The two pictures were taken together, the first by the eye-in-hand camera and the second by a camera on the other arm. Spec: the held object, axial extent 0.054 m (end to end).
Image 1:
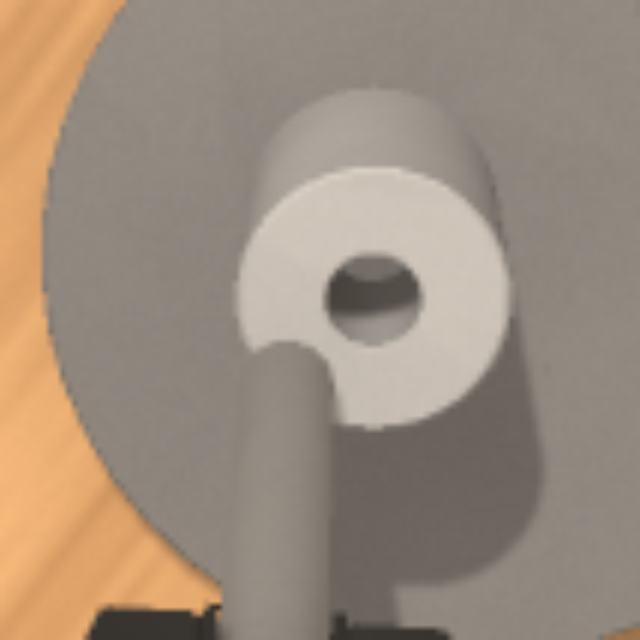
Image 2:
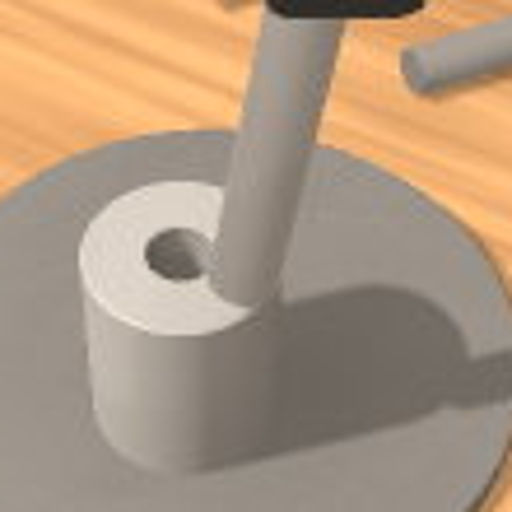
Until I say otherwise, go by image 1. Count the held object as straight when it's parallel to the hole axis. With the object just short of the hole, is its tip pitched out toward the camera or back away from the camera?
Out toward the camera

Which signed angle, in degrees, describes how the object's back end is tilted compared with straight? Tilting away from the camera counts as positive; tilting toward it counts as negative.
+7.6°

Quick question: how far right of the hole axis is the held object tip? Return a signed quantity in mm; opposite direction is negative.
-6.3

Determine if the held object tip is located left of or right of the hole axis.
Left

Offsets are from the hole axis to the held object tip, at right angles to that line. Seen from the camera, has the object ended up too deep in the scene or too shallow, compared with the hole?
Too deep

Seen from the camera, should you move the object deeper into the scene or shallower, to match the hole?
Shallower
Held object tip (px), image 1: (287, 382)
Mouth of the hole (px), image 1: (373, 301)
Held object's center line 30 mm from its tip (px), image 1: (275, 585)
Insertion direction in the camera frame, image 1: [0.04, -0.29, 0.96]
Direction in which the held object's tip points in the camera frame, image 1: [0.04, -0.42, 0.91]
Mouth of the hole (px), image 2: (181, 252)
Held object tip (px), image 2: (243, 279)
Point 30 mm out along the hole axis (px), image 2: (178, 31)
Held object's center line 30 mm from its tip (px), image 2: (296, 52)
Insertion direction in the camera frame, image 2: [-0.07, 0.80, 0.59]
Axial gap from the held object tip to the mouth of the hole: 2.8 mm
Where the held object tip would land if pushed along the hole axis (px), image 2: (242, 297)
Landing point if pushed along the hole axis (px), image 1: (288, 370)
